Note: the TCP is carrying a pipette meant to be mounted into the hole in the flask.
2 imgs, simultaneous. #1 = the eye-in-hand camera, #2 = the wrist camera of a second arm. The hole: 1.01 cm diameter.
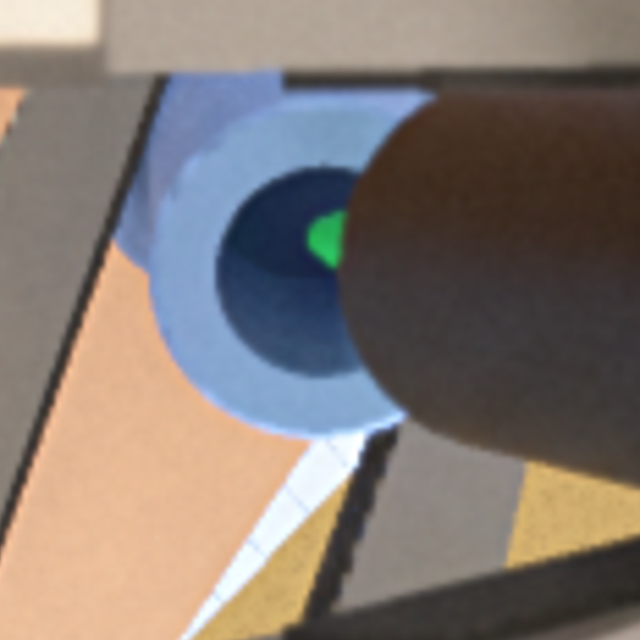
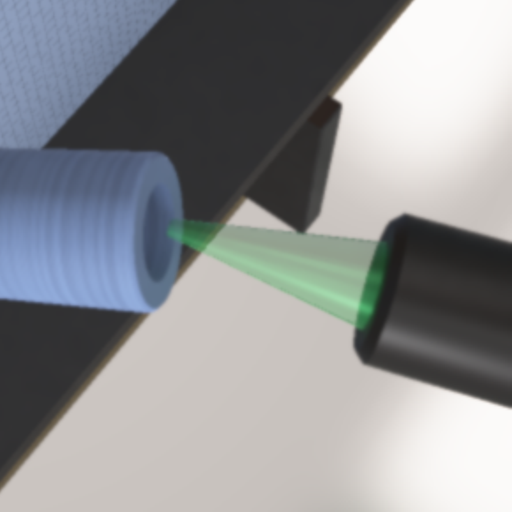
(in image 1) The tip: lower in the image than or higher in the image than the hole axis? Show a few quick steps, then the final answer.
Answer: Tip at [327, 237], hole at [324, 272]
Gap along the axis ≈ 0.5 mm
Pushed straight in, it lands at [326, 235]
Its miss has a component of 37.0 px toward the top of the picture
Scale that way ≈ 21.02 px/mm
Offset = 37.0 / 21.02 = 1.8 mm
=> Higher
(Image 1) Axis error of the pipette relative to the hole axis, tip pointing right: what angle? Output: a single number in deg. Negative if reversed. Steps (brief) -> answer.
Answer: Tip at [327, 237]
30 mm back along its center line: [599, 274]
If it were straight, that would be at [364, 403]
The difference has a component of 240.6 px right
At about 25.62 px/mm, that's 240.6 / 25.62 = 9.4 mm
Its rear end leans asin(9.4 / 30) = 18° that way, so its tip points left
=> -18
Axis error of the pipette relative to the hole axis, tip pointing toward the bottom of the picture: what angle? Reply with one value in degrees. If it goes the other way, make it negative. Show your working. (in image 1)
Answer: Tip at [327, 237]
30 mm back along its center line: [599, 274]
If it were straight, that would be at [364, 403]
The difference has a component of 107.6 px toward the top of the picture
At about 25.13 px/mm, that's 107.6 / 25.13 = 4.3 mm
Its rear end leans asin(4.3 / 30) = 8° that way, so its tip points toward the bottom of the picture
=> 8
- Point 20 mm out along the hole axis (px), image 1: [347, 380]
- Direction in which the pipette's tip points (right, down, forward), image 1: [-0.48, 0.00, 0.88]
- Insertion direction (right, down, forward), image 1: [-0.18, -0.16, 0.97]
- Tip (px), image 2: [169, 226]
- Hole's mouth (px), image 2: [159, 232]
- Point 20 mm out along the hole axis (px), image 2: [366, 245]
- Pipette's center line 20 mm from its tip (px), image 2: [368, 284]
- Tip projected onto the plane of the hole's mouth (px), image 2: [164, 226]
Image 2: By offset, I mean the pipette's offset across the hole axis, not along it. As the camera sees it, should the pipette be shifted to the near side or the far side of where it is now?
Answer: the near side
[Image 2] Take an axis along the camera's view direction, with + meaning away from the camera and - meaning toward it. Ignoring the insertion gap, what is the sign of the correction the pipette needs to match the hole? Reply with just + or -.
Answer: -
